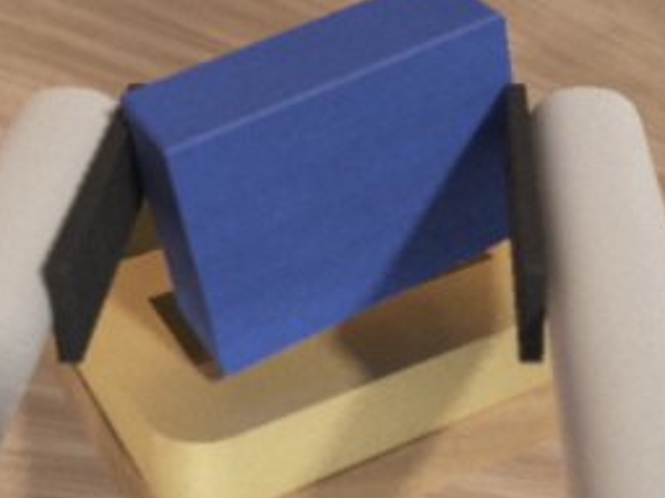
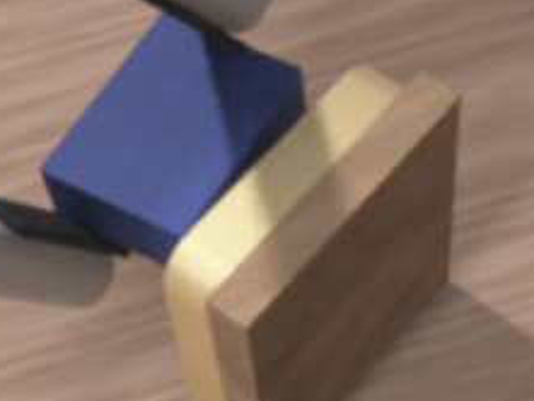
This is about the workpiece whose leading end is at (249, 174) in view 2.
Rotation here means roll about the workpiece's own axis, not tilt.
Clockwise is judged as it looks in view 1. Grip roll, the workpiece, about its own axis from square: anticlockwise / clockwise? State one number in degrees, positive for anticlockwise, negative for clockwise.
31
